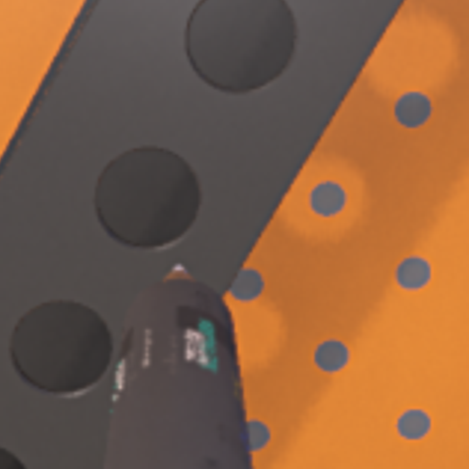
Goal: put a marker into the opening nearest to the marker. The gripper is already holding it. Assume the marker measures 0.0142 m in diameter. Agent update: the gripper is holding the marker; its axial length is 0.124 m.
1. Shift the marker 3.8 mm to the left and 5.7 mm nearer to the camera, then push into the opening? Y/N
No. Tilt the marker's tail end 5.7 deg further from the camera, pivoting on its leading end. Then make that move, and push it straight in.
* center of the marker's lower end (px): [178, 270]
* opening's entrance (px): [148, 200]
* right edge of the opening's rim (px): [200, 196]
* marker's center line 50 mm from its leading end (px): [178, 381]
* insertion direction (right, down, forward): [-0.03, -0.33, 0.94]
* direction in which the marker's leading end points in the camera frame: [0.00, -0.24, 0.97]
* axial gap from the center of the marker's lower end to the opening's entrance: 18.0 mm
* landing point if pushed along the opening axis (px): [174, 232]
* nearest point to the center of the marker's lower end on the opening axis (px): [150, 236]
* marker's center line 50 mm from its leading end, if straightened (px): [193, 420]
